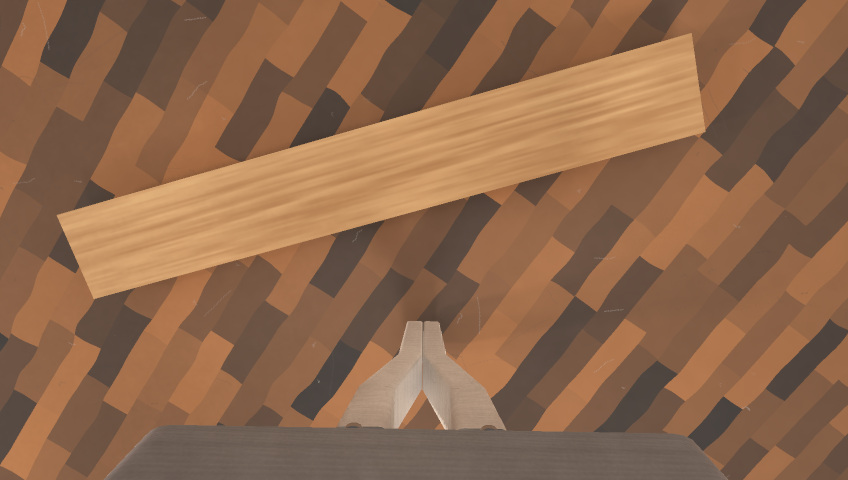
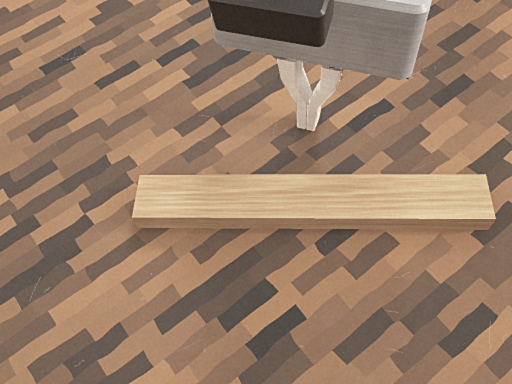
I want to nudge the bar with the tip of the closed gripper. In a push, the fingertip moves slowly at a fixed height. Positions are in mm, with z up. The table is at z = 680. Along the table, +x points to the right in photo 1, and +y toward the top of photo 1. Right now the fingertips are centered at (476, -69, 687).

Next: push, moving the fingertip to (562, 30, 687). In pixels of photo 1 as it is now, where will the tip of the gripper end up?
(638, 107)

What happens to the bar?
It slides, and turns counterclockwise by about 10° (seen from above).
